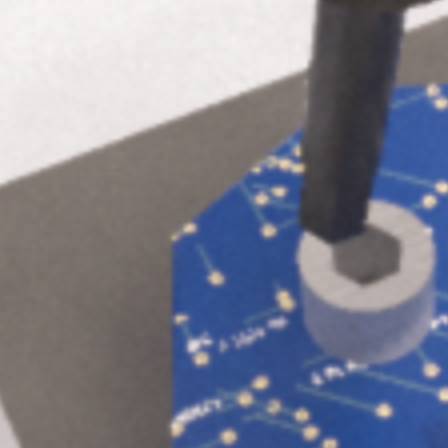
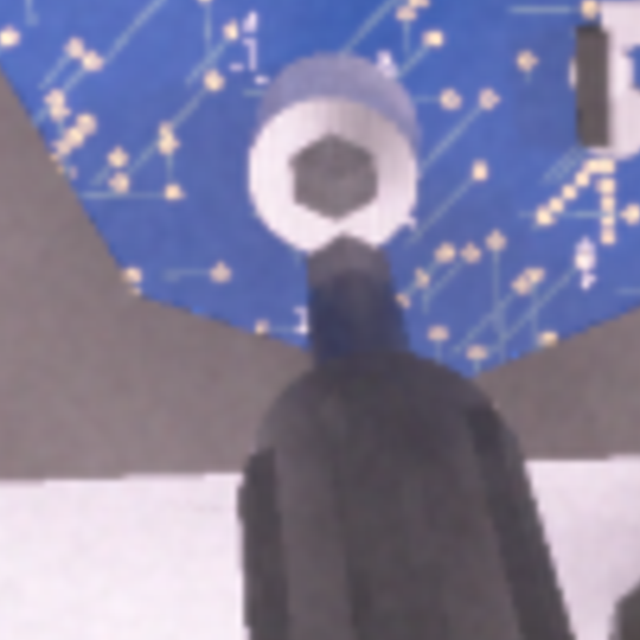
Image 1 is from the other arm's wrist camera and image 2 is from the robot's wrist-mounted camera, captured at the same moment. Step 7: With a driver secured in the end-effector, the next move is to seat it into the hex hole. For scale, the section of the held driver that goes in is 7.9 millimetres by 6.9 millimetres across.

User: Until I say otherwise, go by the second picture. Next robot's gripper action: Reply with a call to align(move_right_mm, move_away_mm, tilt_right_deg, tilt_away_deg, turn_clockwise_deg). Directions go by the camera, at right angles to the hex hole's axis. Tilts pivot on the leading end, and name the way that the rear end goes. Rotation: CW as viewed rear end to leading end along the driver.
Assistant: align(-1.7, -3.9, -5, 6, 0)
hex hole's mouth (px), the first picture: (366, 254)
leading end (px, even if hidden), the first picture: (332, 216)
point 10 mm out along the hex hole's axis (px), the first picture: (363, 197)
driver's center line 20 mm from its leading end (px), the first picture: (349, 91)
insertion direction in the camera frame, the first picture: [0.03, 0.55, 0.83]
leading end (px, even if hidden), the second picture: (347, 273)
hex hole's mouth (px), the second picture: (333, 178)
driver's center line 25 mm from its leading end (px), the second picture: (366, 385)
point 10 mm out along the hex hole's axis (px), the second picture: (330, 226)
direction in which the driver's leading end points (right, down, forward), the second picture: [-0.17, -0.48, 0.86]
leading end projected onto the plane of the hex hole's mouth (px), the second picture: (350, 221)
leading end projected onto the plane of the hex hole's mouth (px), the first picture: (336, 276)
